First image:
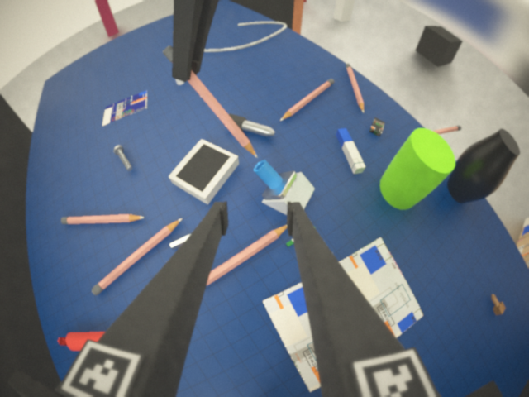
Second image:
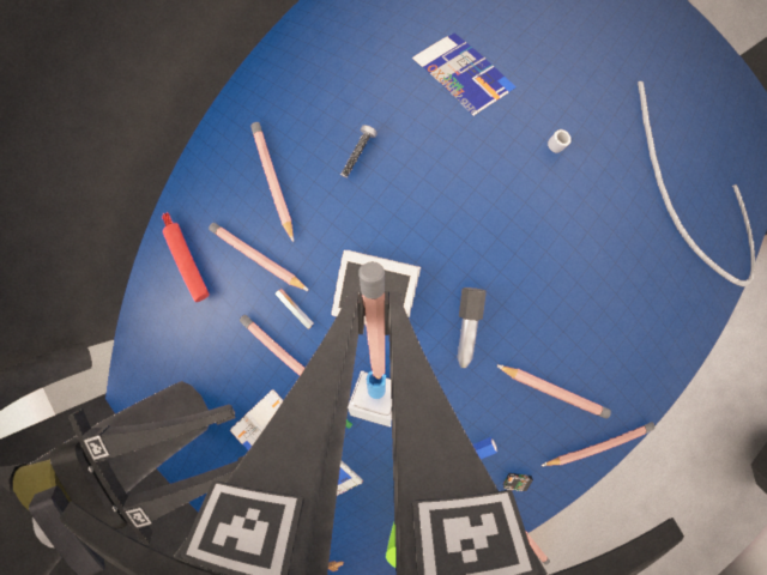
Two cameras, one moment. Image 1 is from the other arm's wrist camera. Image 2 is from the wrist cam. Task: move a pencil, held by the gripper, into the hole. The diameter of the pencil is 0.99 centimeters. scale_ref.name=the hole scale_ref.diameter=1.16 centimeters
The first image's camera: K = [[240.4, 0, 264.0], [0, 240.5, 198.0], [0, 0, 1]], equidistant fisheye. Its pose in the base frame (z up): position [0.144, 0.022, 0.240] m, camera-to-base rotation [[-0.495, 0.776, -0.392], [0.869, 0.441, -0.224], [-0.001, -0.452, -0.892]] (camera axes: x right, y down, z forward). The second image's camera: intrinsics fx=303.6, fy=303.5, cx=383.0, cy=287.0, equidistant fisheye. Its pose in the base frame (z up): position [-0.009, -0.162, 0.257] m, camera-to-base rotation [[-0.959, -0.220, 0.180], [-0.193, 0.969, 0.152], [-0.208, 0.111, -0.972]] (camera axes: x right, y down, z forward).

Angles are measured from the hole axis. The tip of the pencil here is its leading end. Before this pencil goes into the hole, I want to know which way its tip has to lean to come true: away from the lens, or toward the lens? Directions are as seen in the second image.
Toward the lens
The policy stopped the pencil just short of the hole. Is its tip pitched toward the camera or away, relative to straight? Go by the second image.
Its tip is pitched away from the camera.
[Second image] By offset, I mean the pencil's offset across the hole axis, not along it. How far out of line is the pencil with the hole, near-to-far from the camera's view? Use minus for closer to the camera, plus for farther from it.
-3.1 mm
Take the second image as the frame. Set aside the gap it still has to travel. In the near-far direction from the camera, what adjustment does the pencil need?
Move it farther from the camera.
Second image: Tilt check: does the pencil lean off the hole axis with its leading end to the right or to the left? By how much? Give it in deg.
1° right
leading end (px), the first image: (257, 157)
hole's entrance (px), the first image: (259, 165)
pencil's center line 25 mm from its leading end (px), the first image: (242, 139)
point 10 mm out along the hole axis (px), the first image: (253, 158)
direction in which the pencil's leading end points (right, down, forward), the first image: [0.57, 0.65, 0.51]
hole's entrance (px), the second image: (375, 378)
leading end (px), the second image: (378, 378)
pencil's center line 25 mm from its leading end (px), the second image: (378, 368)
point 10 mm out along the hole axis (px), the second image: (375, 374)
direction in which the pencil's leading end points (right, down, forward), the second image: [0.01, 0.56, 0.83]
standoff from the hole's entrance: 8.1 mm
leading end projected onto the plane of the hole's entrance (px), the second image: (379, 382)
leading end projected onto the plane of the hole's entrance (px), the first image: (262, 162)
